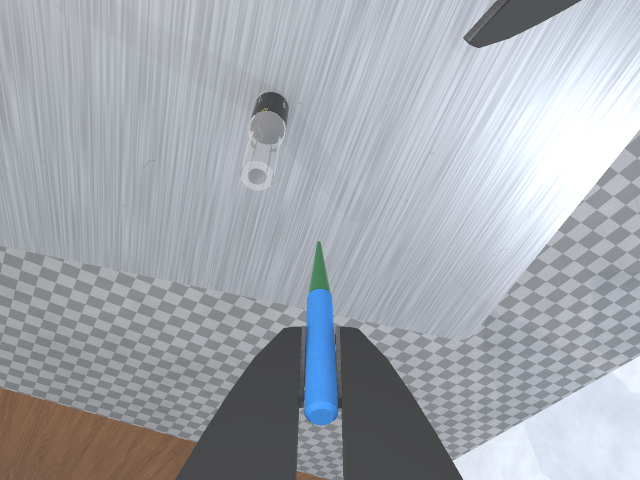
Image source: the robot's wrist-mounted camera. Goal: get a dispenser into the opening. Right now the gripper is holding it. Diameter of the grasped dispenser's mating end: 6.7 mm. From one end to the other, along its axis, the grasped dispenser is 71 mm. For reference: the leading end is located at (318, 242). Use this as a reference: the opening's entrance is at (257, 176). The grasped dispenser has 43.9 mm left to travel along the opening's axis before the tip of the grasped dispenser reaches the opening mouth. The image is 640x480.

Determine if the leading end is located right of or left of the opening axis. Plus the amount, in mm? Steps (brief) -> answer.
Leading end at (318, 242), opening at (257, 176)
Gap along the axis ≈ 43.9 mm
Pushed straight in, it lands at (319, 175)
Its miss has a component of 62.3 px right
Scale that way ≈ 2.4 px/mm
Offset = 62.3 / 2.4 = 26.0 mm
So: Right, 26.0 mm
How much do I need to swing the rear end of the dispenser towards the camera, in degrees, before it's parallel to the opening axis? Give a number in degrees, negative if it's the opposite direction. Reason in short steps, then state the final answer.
Leading end at (318, 242)
50 mm back along its center line: (320, 347)
If it were straight, that would be at (317, 367)
The difference has a component of 18.9 px towards the camera
At about 2.44 px/mm, that's 18.9 / 2.44 = 7.7 mm
Its rear end leans asin(7.7 / 50) = 9° that way, so its leading end points away from the camera
So: -9
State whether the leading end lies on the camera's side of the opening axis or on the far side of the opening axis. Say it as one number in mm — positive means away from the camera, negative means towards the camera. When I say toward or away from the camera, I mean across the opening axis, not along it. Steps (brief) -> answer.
Leading end at (318, 242), opening at (257, 176)
Gap along the axis ≈ 43.9 mm
Pushed straight in, it lands at (319, 175)
Its miss has a component of 9.3 px towards the camera
Scale that way ≈ 2.05 px/mm
Offset = 9.3 / 2.05 = 4.5 mm
So: -4.5
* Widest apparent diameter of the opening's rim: 19 px
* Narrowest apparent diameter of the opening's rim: 16 px
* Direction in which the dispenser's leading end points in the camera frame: [-0.01, -0.51, 0.86]
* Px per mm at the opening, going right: 2.4
